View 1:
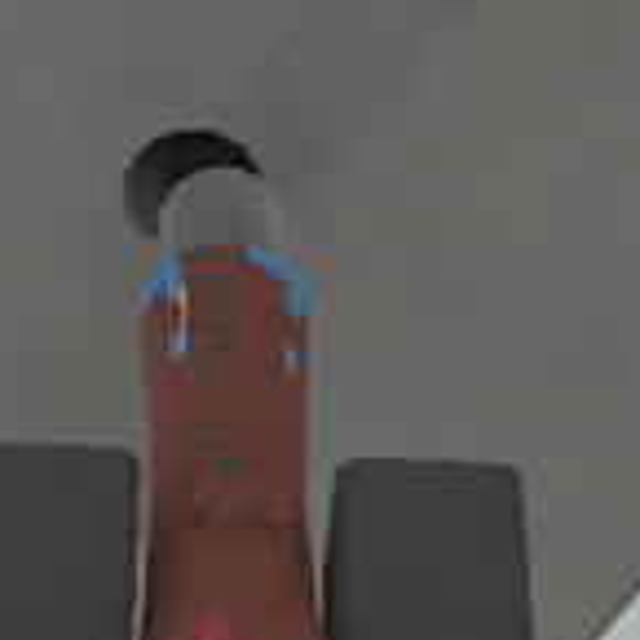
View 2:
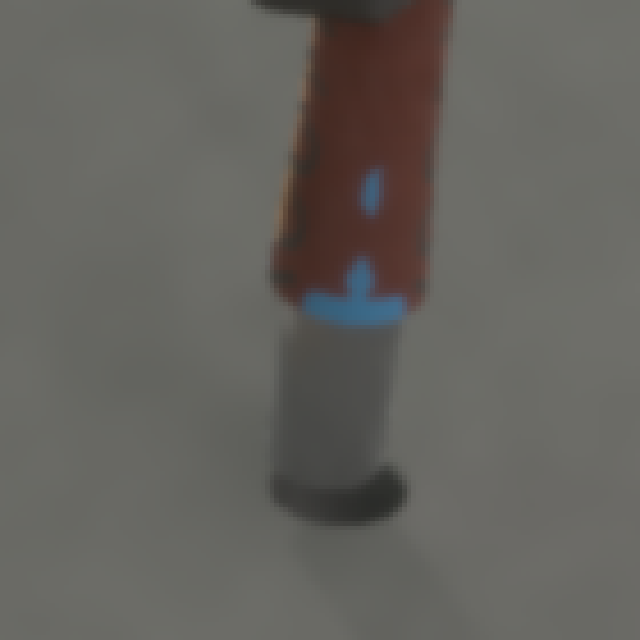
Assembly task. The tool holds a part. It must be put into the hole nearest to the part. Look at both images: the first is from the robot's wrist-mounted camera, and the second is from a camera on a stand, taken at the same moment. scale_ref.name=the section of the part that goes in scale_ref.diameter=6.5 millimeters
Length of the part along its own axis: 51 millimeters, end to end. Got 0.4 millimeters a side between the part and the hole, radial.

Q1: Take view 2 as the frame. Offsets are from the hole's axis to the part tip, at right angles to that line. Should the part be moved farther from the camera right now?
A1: Yes

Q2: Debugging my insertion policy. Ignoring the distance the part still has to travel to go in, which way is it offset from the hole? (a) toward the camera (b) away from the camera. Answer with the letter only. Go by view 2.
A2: a

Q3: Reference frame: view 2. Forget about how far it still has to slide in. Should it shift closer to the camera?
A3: No

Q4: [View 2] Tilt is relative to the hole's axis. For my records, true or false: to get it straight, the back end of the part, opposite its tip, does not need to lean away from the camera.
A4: False

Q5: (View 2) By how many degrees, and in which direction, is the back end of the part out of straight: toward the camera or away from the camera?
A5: 3°, toward the camera

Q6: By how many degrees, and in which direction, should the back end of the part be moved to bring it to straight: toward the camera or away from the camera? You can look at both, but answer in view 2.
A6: 3°, away from the camera

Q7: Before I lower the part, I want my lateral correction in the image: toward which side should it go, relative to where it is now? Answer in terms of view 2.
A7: The right.

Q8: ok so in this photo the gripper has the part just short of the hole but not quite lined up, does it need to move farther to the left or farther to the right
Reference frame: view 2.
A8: farther to the right

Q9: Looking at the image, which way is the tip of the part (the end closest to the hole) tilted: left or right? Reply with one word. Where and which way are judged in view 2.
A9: left
